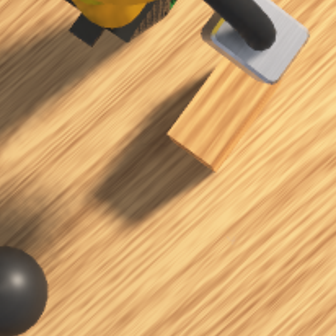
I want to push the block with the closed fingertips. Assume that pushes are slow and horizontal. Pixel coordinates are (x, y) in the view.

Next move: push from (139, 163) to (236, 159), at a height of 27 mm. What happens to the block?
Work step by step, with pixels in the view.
In the view, it goes mostly right.
The center of mass is at (225, 108).
The push's line passes below the center of mass.
Pushing right, below the center of mass, turns it counterclockwise.
Answer: It slides, and turns counterclockwise by about 25° (seen from above).
